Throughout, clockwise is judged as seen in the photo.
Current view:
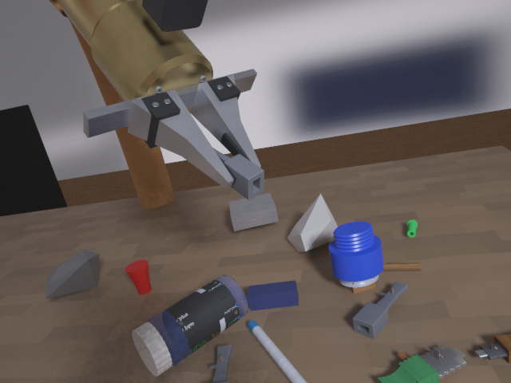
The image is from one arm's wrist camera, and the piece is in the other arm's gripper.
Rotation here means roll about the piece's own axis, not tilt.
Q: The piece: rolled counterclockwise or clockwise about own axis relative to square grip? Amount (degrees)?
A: Counterclockwise, 6 deg
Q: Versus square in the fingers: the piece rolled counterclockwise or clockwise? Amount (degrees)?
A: Counterclockwise, 6 deg
